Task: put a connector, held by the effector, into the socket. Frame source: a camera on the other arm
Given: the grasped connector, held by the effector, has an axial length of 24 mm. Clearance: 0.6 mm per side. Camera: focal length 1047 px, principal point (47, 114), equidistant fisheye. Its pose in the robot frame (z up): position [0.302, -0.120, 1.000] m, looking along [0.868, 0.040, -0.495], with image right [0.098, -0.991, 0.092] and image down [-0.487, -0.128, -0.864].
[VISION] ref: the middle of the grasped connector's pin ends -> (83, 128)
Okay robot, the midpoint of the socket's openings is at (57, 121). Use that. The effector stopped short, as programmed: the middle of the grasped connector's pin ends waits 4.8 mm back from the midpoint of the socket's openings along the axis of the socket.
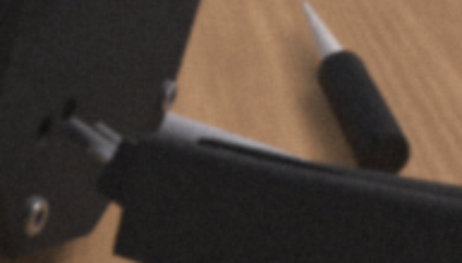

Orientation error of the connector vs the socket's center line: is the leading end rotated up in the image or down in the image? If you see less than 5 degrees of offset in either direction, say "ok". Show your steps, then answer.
Leading end at (83, 128)
10 mm back along its center line: (128, 161)
If it were straight, that would be at (138, 149)
The difference has a component of 14.7 px down in the image
At about 6.36 px/mm, that's 14.7 / 6.36 = 2.3 mm
Its tail end leans asin(2.3 / 10) = 13° that way, so its leading end points up in the image
Answer: Up
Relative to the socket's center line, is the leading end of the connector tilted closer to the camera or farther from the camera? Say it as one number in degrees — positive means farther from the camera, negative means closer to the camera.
7
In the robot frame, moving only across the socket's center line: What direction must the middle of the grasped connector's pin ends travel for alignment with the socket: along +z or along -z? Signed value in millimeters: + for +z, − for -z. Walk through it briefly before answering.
Move down in the image ≈ 0.3 mm, along [-0.49, 0.23, -0.84]
Move farther from the camera ≈ 0.1 mm, along [0.76, -0.36, -0.54]
z: 0.3 × -0.84 + 0.1 × -0.54 = -0.3 mm
Answer: -0.3
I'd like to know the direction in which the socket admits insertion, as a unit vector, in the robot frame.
[0.42, 0.91, 0.00]
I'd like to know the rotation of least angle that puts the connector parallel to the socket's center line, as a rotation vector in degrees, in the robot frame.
[-7, 3, 13]
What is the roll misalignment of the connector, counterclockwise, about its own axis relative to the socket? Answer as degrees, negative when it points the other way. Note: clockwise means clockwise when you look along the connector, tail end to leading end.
-26
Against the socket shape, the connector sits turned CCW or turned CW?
CW
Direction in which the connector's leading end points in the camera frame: [-0.70, -0.51, 0.50]
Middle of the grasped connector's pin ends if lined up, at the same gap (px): (82, 130)
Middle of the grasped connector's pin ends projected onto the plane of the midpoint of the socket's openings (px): (57, 119)
